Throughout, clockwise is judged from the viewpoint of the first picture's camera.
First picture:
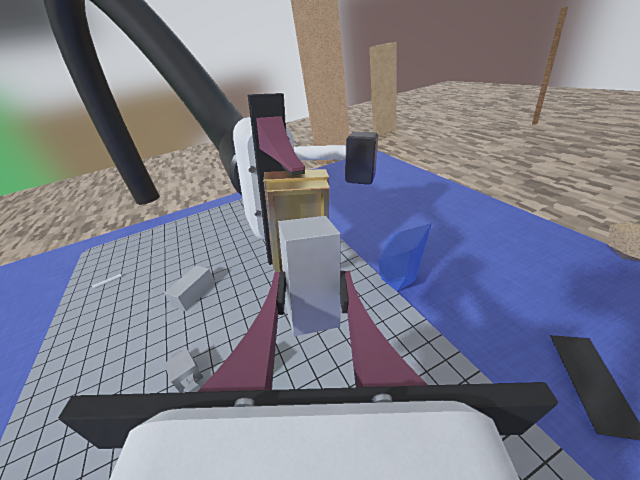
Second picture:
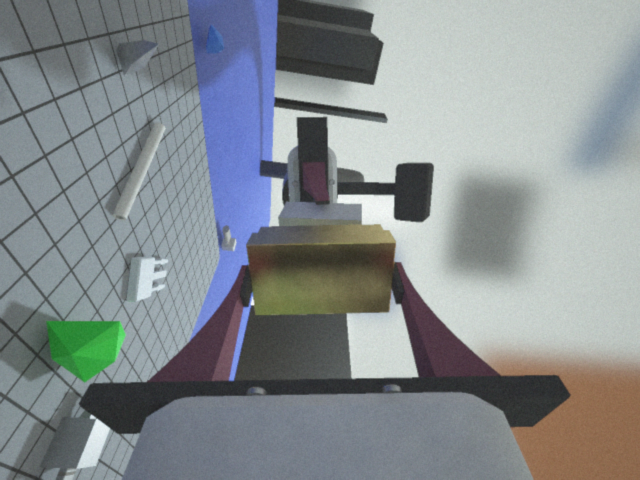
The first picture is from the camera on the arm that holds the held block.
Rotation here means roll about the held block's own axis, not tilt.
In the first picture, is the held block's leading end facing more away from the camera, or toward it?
away
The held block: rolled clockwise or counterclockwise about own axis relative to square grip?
counterclockwise
